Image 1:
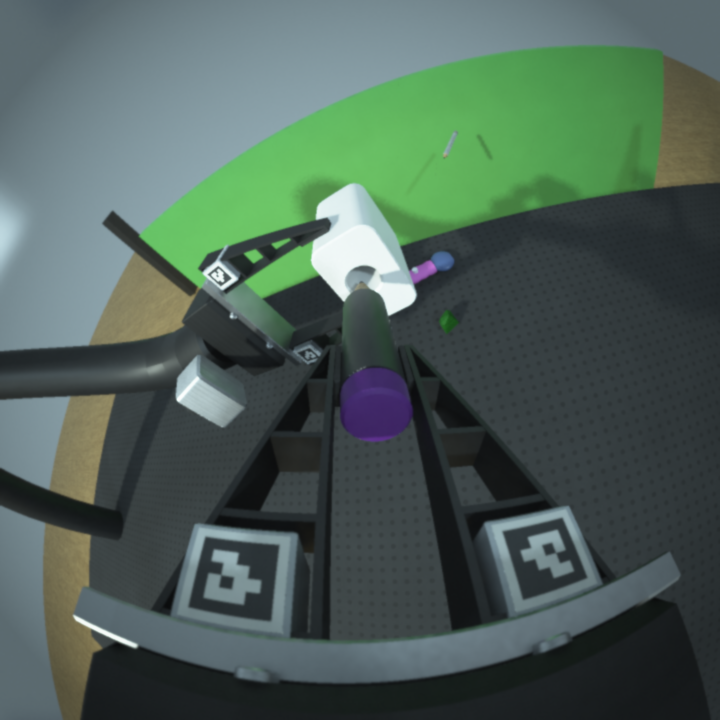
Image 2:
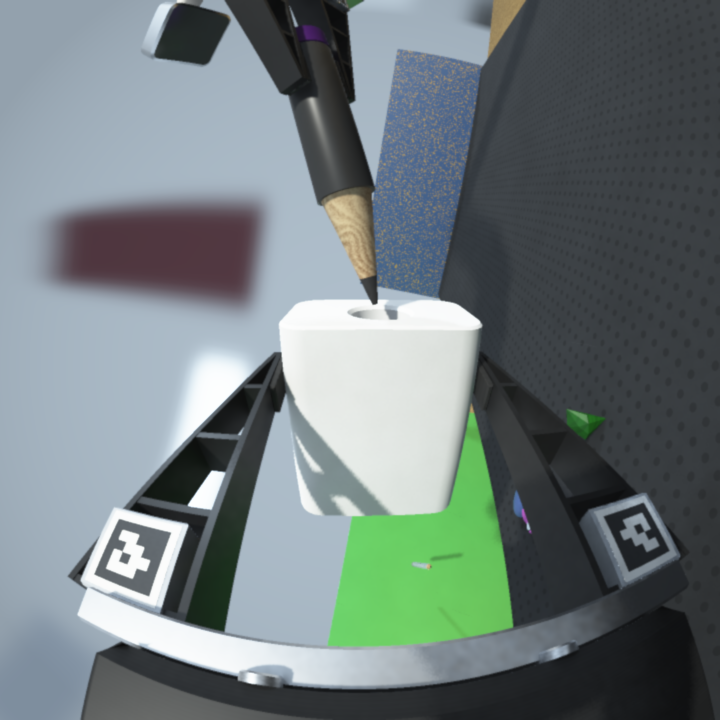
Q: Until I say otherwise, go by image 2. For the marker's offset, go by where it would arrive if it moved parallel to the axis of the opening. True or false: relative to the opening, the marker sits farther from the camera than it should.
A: False

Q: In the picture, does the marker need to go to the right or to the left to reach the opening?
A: It needs to go to the right.

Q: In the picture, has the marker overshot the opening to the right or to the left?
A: It has overshot to the left.

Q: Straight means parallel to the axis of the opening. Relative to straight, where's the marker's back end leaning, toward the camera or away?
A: It's leaning away from the camera.

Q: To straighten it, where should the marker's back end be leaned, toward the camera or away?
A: It should be leaned toward the camera.

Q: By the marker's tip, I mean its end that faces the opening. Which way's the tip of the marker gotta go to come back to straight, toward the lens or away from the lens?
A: Away

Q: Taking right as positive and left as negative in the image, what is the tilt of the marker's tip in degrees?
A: 15°
